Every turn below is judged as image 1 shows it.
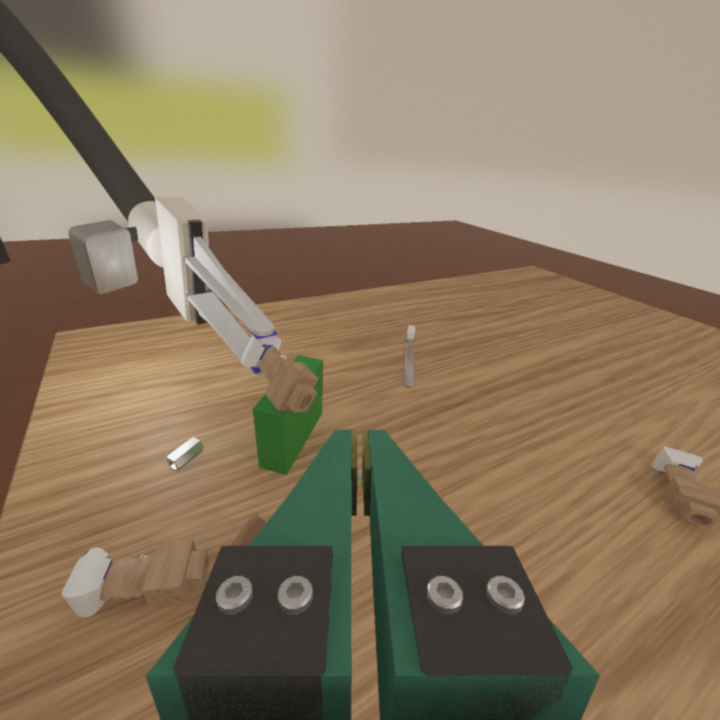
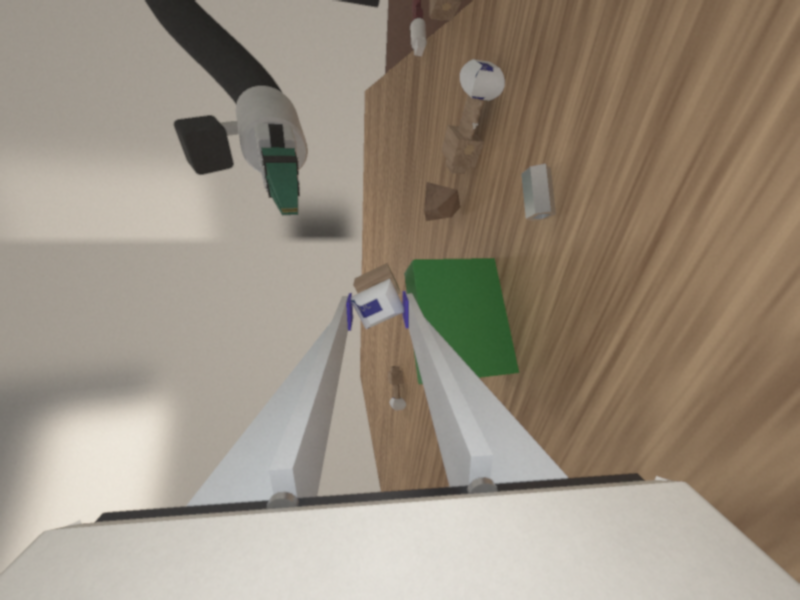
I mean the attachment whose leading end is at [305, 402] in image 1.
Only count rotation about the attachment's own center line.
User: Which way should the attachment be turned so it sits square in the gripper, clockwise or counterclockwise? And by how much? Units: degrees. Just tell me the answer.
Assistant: Counterclockwise, 24°
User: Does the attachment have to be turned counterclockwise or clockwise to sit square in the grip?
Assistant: Counterclockwise
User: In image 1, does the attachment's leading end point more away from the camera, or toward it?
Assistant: Toward
